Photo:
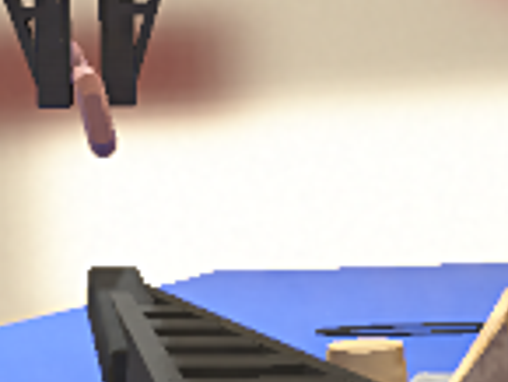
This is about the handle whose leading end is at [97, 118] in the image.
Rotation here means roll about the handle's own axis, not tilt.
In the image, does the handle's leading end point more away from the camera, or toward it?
toward
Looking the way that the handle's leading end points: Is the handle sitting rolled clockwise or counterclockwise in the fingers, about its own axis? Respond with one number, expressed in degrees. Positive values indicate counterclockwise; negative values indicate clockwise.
-12
